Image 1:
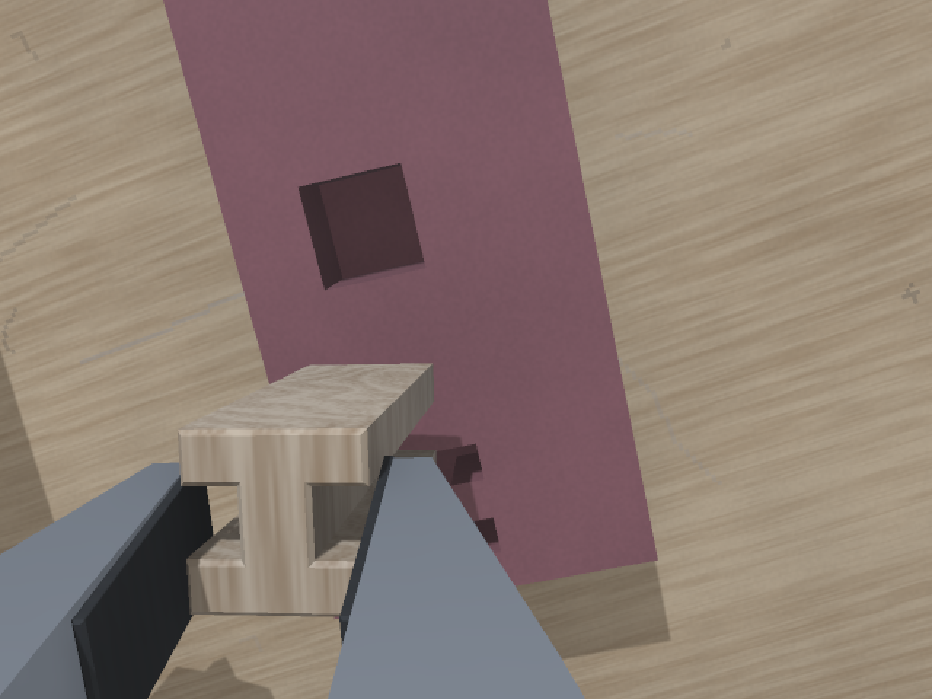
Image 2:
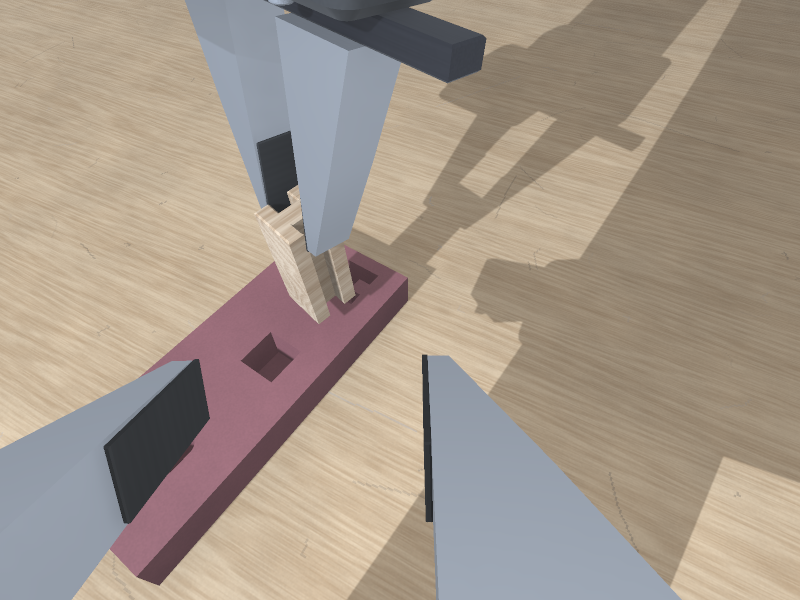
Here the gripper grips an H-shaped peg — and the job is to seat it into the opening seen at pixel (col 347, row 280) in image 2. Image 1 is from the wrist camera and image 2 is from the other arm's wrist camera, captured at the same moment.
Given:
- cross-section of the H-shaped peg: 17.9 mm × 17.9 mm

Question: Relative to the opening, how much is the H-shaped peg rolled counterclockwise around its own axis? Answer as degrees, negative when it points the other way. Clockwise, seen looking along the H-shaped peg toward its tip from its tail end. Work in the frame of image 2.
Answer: -11
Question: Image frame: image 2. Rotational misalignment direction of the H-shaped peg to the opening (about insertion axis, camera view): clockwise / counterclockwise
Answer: clockwise
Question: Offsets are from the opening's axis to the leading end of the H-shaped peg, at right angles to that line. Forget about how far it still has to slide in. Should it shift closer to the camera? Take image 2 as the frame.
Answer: No
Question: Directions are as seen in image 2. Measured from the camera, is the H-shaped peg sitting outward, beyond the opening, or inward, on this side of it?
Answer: Inward
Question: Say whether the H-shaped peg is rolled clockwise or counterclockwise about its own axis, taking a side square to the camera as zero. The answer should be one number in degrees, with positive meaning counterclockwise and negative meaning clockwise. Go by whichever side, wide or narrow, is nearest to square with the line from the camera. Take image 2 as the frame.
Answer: +24
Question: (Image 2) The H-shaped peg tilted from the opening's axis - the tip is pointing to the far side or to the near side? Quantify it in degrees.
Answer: Far side, 5 degrees
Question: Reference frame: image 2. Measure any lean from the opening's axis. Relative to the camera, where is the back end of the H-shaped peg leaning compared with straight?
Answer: Toward the camera
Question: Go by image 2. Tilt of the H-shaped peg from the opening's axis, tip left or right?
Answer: Right
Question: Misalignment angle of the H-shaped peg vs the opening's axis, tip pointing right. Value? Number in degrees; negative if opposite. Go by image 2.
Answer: +3
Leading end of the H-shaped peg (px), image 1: (374, 425)
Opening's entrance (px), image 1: (431, 509)
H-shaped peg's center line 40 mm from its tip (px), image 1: (294, 504)
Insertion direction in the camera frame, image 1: [0.06, -0.21, 0.98]
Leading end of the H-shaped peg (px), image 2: (322, 296)
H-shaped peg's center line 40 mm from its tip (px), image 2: (299, 226)
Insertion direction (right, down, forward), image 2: [0.01, 0.62, 0.78]
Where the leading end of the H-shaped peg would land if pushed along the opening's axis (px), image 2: (326, 311)
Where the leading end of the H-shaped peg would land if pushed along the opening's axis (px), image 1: (383, 407)
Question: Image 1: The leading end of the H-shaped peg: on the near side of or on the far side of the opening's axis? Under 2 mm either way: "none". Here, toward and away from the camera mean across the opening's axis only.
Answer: Near side
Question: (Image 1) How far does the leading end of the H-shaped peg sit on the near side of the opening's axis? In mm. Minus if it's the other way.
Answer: +13.2
